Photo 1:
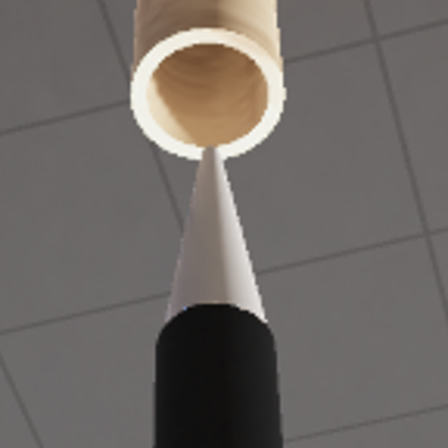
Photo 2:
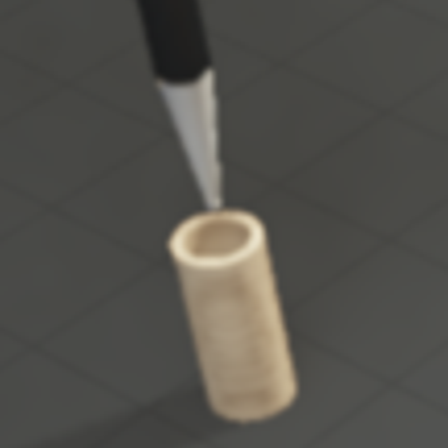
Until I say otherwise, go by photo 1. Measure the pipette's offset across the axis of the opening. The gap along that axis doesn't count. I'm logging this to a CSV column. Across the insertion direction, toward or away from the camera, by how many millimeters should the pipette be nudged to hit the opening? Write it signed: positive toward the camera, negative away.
2.1
